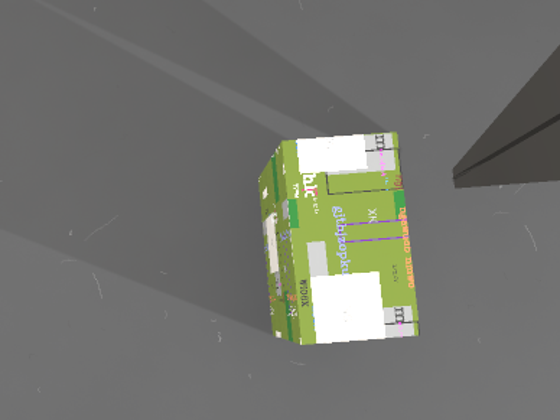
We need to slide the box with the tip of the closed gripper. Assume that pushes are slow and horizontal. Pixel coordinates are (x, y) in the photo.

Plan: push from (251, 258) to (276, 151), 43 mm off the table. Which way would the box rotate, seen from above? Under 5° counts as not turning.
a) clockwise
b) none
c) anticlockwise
a
